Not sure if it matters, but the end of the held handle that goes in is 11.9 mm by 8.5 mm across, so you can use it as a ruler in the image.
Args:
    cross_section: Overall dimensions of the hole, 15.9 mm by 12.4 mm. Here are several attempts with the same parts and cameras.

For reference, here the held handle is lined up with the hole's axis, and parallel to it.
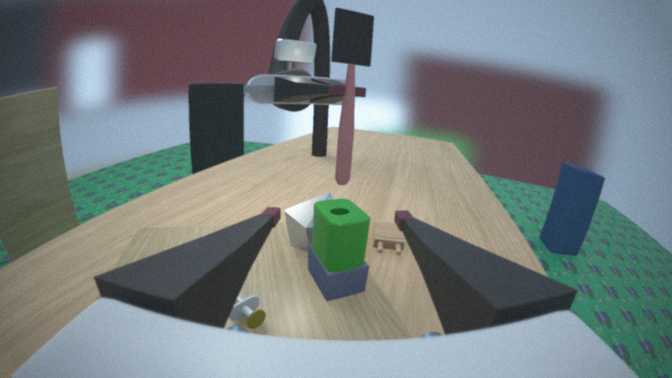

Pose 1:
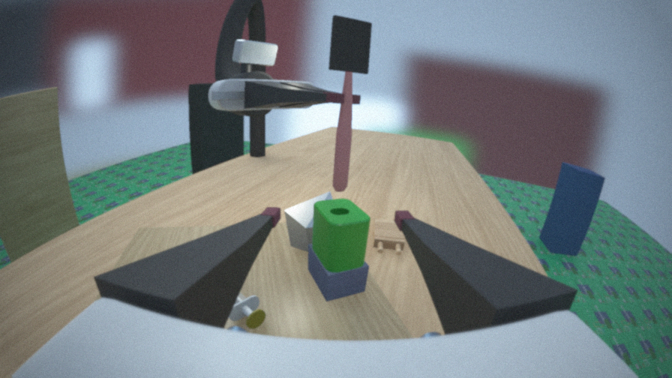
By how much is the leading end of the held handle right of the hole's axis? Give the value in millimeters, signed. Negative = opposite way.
-1.5
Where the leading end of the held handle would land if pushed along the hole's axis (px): [338, 210]

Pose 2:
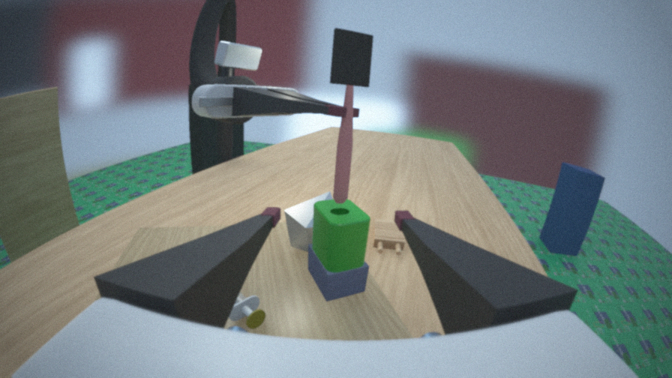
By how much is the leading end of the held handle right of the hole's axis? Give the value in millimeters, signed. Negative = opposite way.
-0.5
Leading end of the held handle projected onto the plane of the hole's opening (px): [339, 211]

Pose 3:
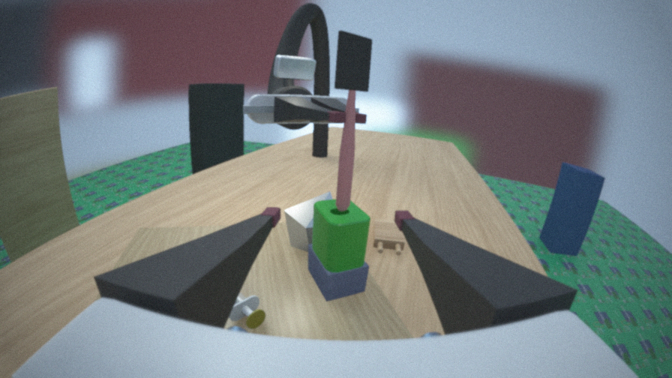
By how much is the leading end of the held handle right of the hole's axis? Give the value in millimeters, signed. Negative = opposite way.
1.9
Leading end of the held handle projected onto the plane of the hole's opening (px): [342, 214]

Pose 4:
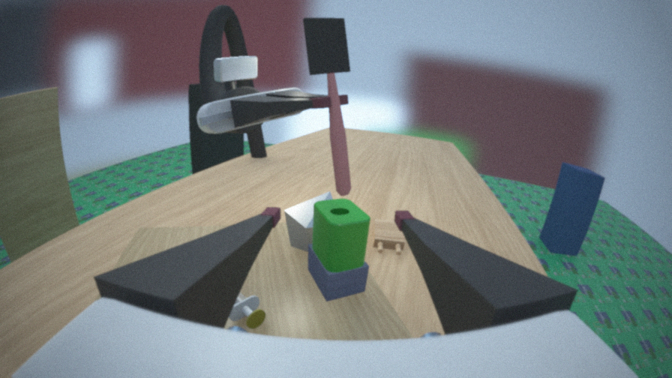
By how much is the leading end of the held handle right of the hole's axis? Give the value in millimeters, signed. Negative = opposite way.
2.3
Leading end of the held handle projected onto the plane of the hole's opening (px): [342, 213]

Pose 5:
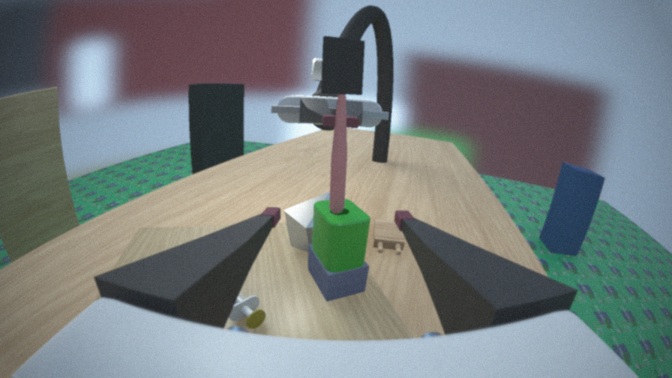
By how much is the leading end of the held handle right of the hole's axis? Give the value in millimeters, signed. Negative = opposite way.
-2.5
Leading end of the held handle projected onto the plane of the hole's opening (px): [336, 212]

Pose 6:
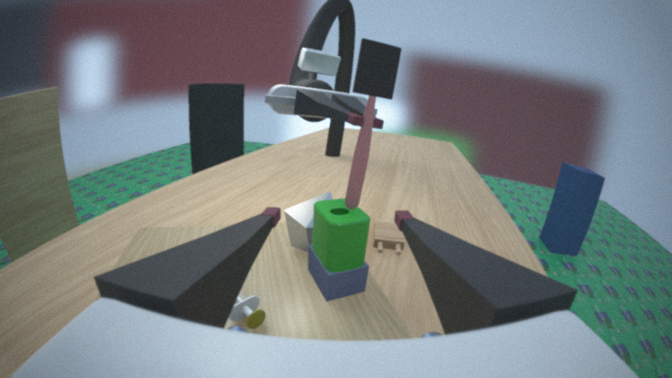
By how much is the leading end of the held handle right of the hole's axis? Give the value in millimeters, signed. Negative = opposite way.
8.4
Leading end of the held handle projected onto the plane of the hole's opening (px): [350, 209]

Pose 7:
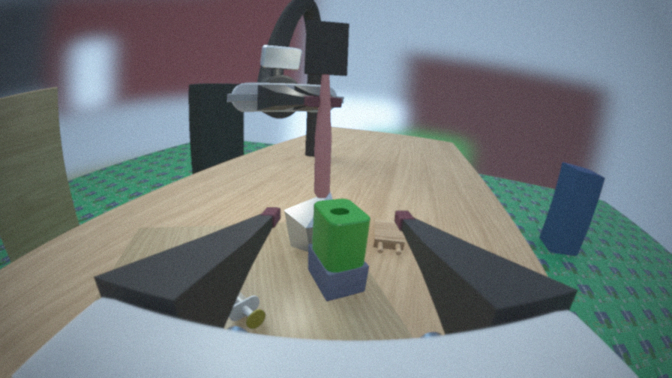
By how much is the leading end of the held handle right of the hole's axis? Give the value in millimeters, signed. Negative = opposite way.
-14.5
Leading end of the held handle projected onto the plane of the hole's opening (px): [320, 214]
